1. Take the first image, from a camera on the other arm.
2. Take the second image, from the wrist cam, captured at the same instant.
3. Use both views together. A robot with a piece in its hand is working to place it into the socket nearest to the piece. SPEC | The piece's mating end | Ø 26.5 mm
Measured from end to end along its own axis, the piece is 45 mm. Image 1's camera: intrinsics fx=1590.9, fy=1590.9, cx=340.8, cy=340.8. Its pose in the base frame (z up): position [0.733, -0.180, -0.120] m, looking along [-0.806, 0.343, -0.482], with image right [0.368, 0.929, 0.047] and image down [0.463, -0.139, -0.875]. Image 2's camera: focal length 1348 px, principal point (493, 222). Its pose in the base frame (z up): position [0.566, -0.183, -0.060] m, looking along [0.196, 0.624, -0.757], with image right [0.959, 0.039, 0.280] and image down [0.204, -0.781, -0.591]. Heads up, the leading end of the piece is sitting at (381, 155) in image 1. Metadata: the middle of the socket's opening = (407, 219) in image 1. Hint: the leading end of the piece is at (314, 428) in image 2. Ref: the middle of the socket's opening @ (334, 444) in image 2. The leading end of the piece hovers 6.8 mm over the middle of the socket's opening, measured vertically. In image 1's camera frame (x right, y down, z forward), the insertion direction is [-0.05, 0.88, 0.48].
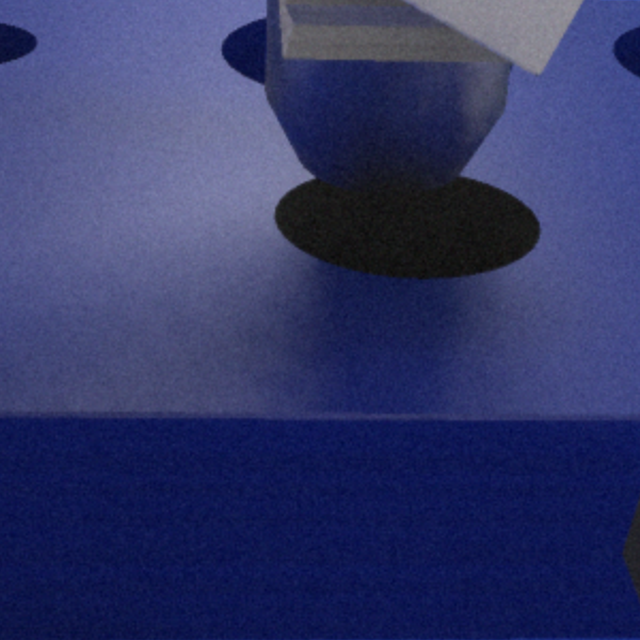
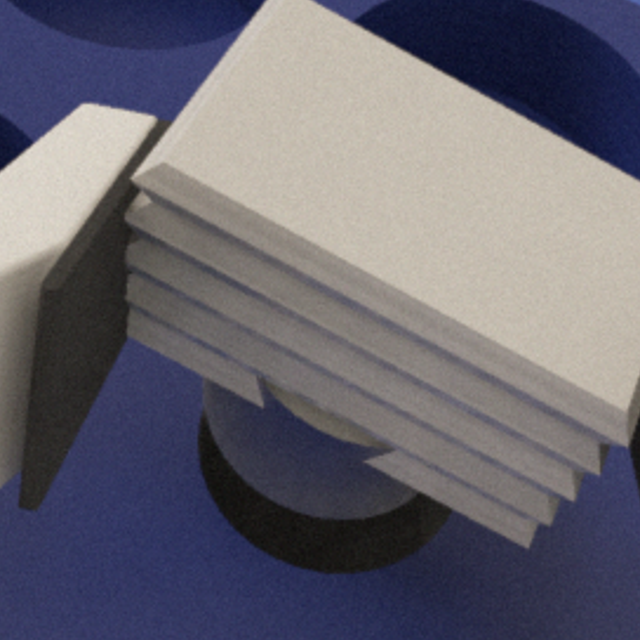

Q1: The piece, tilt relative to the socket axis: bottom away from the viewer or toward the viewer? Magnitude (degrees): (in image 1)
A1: Away, 4°

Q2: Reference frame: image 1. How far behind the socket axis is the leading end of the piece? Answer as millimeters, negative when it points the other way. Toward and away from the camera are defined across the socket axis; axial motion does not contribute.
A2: 2.0

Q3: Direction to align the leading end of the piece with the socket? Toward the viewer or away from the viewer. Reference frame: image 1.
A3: Toward

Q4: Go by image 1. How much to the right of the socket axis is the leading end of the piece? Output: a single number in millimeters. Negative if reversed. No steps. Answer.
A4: -3.4

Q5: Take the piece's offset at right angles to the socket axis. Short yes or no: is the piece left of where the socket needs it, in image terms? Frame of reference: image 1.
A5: Yes

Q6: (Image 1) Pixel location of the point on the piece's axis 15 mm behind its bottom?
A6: (389, 29)

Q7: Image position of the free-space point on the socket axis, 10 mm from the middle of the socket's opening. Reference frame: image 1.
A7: (413, 136)

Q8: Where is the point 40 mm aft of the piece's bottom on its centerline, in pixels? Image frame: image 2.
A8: (431, 221)

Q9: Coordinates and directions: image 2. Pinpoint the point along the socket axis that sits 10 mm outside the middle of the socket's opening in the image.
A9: (352, 401)

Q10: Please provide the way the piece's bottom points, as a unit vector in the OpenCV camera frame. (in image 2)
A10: [-0.35, 0.55, 0.76]

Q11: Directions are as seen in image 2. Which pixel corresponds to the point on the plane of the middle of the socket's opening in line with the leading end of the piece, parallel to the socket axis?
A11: (303, 458)

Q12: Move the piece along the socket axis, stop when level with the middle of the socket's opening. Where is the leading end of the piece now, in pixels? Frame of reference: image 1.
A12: (378, 210)
